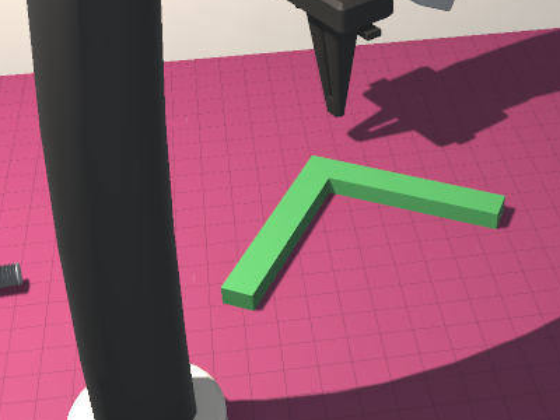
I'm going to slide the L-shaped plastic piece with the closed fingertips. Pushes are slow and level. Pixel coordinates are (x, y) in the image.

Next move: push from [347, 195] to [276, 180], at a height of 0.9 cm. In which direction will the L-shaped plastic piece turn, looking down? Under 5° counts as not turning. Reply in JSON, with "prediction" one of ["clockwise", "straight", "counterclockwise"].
{"prediction": "counterclockwise"}
